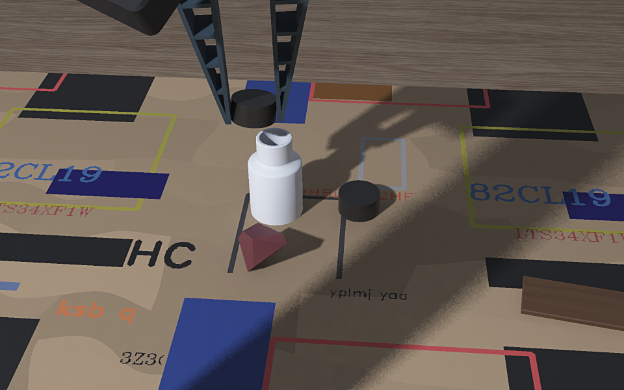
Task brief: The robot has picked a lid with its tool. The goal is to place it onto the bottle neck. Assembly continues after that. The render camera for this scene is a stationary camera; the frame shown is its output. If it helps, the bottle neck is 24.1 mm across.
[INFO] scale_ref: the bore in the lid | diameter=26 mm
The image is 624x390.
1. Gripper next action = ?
Tilt the lid's top 4° left and 8° toward the camera, pivoting on its lower end. Shift the lid 13 mm right and 1 mm away from the camera. Then push it straight on.
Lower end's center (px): (253, 119)
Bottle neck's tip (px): (274, 137)
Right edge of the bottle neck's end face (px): (291, 136)
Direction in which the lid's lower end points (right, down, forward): [-0.06, 0.86, 0.50]
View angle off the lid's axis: 65°
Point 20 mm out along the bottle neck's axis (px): (273, 111)
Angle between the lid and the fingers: 23°
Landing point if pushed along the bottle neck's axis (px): (254, 138)
